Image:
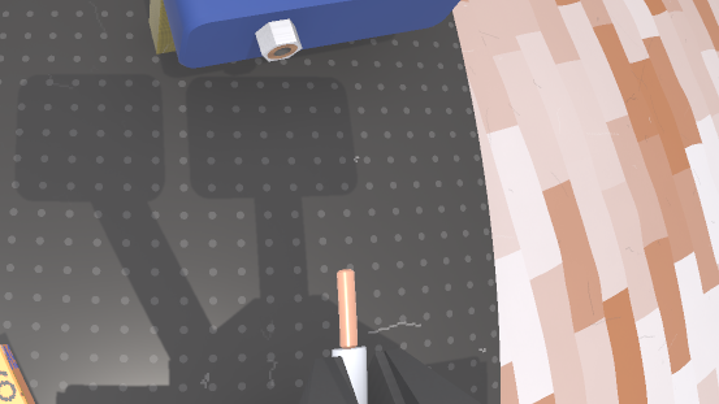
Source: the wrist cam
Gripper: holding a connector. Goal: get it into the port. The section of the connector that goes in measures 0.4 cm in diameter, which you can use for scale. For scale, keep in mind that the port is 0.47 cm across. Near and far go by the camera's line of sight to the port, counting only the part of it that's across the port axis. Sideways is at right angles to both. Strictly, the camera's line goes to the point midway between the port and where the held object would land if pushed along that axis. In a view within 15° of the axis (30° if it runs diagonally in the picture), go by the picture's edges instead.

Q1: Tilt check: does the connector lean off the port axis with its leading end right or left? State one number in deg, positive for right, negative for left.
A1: 10
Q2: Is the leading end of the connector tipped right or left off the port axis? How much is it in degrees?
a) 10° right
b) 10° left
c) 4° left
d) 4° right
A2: a
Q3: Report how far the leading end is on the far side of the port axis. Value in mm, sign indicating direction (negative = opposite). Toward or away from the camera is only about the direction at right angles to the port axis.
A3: -0.3
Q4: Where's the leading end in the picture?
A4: (345, 269)
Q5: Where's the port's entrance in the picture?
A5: (282, 51)
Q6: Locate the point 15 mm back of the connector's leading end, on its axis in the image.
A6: (348, 335)
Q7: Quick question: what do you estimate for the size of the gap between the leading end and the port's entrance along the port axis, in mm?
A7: 55.6
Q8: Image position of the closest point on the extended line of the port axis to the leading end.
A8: (344, 270)
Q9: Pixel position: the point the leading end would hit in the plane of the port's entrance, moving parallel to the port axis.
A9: (282, 51)
